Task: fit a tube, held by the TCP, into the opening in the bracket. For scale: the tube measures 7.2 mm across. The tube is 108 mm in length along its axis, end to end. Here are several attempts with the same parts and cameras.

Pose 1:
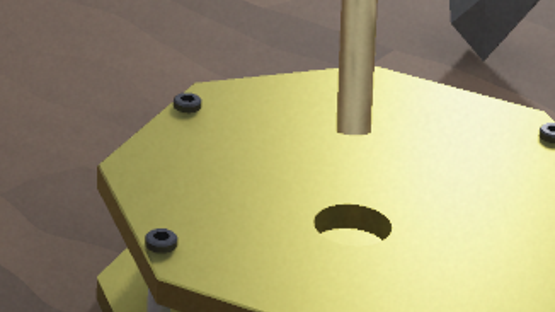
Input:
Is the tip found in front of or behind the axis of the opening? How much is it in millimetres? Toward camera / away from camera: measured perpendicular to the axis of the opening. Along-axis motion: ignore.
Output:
0.5 mm in front
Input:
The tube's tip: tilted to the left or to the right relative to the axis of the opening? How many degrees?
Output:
4° right

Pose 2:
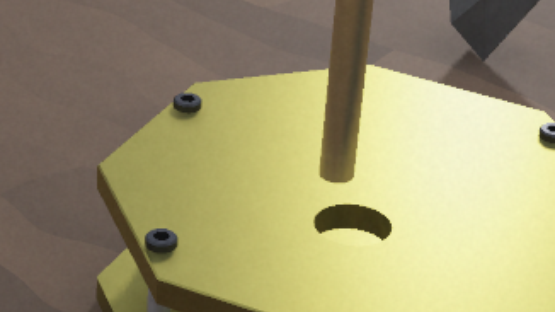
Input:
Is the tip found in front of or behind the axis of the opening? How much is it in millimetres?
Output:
7.0 mm in front
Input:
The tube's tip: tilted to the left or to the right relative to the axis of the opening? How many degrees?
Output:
0°

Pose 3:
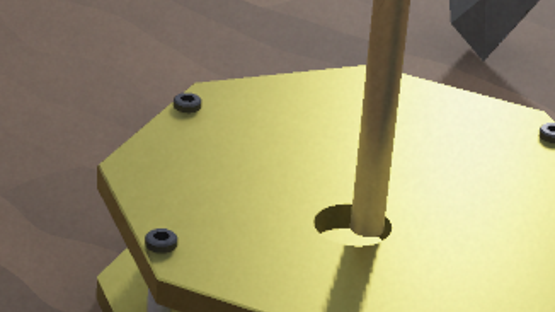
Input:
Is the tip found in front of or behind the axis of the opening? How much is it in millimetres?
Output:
1.1 mm in front
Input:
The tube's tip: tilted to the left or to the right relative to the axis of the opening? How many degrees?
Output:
0°
